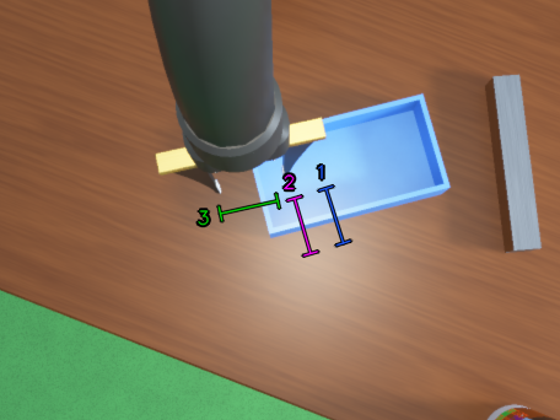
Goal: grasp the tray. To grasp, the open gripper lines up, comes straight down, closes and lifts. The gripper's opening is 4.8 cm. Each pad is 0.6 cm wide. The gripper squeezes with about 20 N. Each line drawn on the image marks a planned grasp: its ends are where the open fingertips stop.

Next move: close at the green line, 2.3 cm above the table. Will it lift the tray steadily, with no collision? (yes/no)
yes
